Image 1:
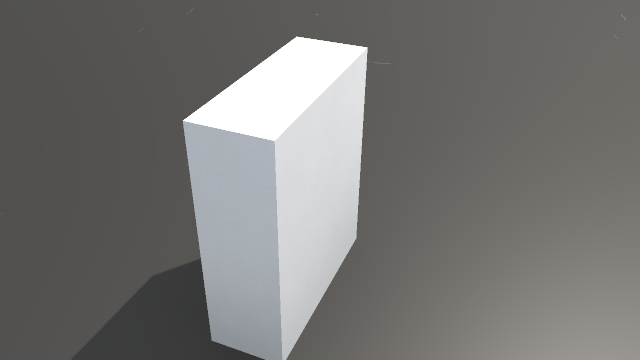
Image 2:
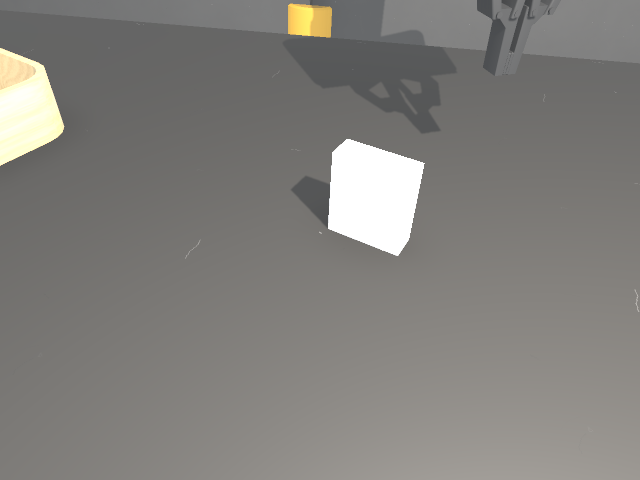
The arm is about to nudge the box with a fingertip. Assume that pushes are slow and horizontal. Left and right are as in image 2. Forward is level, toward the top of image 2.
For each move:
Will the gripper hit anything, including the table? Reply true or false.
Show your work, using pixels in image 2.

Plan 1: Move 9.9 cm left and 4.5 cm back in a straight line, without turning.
Path of the gripper's tip: (498, 70) to (379, 90)
Height above the table: 10.8 cm to 10.8 cm
Nothing is in the way.
Answer: false
